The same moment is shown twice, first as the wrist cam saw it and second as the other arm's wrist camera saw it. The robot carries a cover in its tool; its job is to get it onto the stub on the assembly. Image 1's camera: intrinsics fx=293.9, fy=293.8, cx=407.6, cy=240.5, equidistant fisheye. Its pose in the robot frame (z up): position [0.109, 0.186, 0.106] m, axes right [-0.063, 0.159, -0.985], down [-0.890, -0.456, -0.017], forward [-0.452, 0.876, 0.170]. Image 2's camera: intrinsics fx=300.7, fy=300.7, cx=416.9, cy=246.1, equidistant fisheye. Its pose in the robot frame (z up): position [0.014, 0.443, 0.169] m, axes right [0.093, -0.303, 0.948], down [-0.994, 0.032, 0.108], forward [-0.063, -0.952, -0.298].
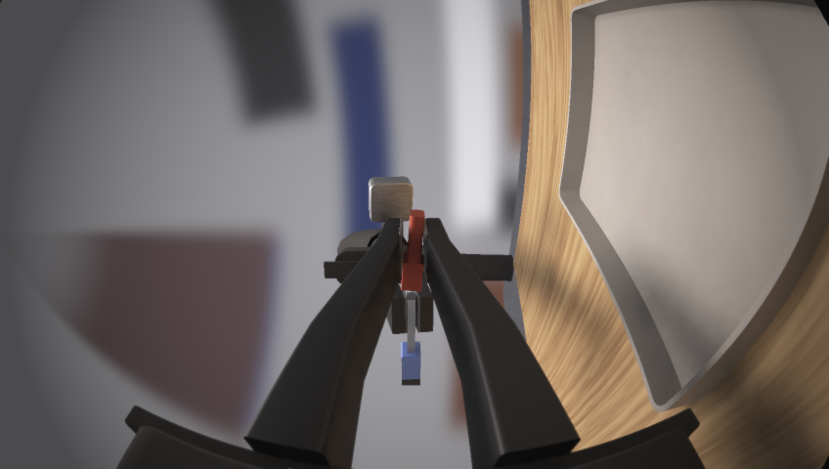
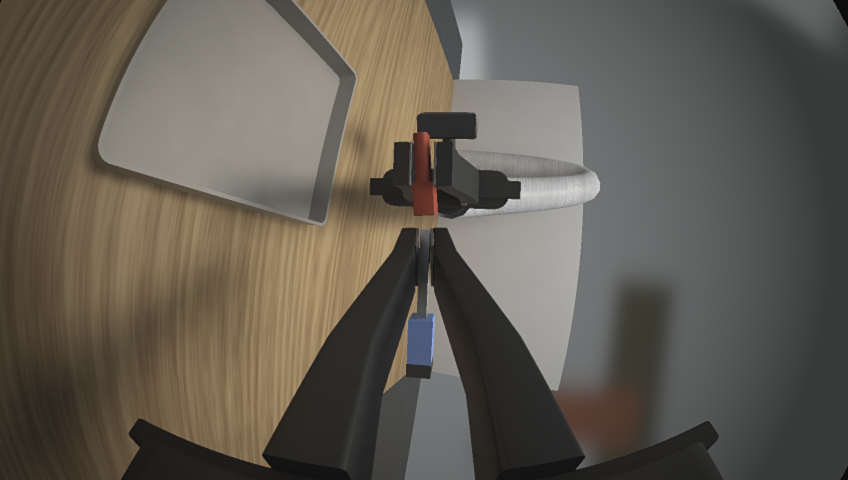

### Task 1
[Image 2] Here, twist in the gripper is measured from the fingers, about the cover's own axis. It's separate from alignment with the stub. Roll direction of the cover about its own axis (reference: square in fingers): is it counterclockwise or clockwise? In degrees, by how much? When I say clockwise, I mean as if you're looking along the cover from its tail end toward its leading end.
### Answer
0.3° counterclockwise
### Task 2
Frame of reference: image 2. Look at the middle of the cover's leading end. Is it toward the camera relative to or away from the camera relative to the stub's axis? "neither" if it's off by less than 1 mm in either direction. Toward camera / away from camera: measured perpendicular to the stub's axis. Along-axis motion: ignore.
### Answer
neither
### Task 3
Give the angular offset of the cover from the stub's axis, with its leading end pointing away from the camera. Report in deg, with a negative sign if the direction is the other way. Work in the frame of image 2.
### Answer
6.5
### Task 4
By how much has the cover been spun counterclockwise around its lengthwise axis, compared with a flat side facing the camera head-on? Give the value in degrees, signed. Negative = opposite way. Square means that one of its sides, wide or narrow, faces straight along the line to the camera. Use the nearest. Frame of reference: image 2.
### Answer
-7.9
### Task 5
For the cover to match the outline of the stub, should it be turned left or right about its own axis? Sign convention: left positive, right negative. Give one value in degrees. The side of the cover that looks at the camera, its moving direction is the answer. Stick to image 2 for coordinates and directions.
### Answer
-2.1
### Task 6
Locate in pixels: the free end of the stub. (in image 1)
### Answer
[411, 296]
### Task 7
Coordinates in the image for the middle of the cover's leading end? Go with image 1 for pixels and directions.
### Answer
[411, 285]
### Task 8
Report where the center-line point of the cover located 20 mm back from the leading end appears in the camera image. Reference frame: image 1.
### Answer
[414, 249]
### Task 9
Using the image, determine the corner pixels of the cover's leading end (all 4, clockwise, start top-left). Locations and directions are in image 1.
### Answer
[401, 279], [420, 280], [421, 292], [400, 290]
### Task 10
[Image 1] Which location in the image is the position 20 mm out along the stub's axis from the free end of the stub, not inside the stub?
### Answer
[411, 263]
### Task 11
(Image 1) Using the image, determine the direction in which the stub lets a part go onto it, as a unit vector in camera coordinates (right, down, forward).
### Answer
[0.00, 0.89, 0.46]
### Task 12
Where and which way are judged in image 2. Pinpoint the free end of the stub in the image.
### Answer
[425, 229]
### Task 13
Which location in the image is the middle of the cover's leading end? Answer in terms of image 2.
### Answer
[426, 214]
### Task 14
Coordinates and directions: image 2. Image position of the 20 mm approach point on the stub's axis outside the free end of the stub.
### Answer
[427, 187]
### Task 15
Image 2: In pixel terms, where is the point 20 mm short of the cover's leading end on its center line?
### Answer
[423, 172]
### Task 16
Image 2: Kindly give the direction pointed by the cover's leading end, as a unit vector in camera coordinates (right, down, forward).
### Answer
[0.06, 0.99, 0.16]
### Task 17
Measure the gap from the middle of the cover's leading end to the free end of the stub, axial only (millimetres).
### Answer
7
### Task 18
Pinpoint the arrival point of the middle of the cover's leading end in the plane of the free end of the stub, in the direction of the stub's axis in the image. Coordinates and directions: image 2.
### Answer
[425, 229]
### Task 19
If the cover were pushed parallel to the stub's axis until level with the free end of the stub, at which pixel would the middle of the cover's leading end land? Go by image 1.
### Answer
[411, 296]
